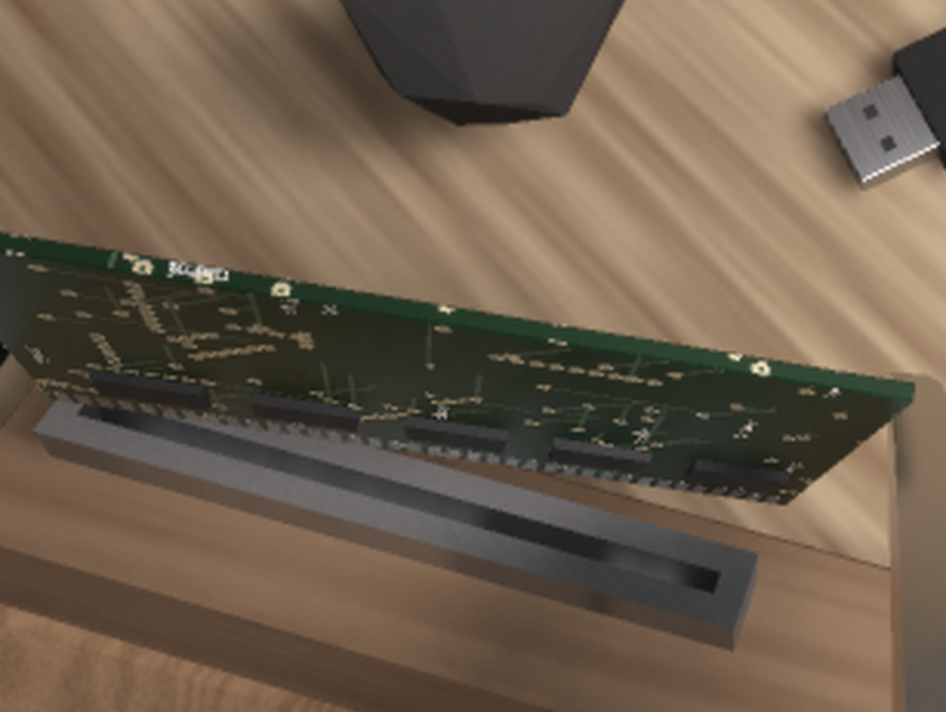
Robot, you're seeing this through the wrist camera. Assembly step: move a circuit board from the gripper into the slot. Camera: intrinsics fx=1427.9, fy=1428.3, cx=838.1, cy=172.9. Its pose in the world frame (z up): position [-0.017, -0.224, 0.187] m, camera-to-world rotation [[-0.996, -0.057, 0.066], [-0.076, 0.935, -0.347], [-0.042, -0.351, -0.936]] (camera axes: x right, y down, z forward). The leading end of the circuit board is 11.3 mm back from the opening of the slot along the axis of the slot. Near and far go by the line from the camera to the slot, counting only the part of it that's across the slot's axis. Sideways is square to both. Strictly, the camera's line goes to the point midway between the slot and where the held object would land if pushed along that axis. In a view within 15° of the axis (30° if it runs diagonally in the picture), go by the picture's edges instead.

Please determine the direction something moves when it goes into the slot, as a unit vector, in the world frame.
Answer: [0.07, 0.37, -0.93]
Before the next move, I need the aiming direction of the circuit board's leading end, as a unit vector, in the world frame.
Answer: [0.30, 0.08, -0.95]
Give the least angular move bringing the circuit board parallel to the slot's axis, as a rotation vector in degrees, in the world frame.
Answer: [16, 12, 6]
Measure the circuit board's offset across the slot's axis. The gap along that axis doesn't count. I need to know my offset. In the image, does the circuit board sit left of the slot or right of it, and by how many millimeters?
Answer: Right of it, 6.0 mm
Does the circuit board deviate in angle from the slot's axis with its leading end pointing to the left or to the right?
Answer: left
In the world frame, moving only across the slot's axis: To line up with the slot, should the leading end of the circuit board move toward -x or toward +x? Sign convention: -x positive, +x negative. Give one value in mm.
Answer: -7.2
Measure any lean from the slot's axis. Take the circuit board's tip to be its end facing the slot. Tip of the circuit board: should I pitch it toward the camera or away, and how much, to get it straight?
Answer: Toward, 21°
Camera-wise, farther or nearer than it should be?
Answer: Nearer
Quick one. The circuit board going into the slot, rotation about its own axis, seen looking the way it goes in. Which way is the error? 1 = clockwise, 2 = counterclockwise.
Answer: 2
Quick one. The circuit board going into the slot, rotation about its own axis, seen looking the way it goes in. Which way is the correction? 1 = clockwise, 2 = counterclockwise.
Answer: 1
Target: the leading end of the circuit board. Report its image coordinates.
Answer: (438, 448)
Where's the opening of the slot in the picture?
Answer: (390, 491)
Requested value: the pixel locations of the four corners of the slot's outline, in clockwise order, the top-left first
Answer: (95, 397), (715, 570), (707, 592), (81, 416)
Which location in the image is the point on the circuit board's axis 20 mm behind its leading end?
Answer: (442, 400)
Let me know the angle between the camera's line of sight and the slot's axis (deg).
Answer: 32
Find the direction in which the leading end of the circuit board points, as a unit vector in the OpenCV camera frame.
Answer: [-0.26, 0.39, 0.88]
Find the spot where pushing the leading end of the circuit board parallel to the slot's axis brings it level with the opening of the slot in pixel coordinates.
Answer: (453, 501)
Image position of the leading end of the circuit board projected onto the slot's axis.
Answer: (372, 437)
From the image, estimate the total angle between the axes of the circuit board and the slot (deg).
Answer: 21
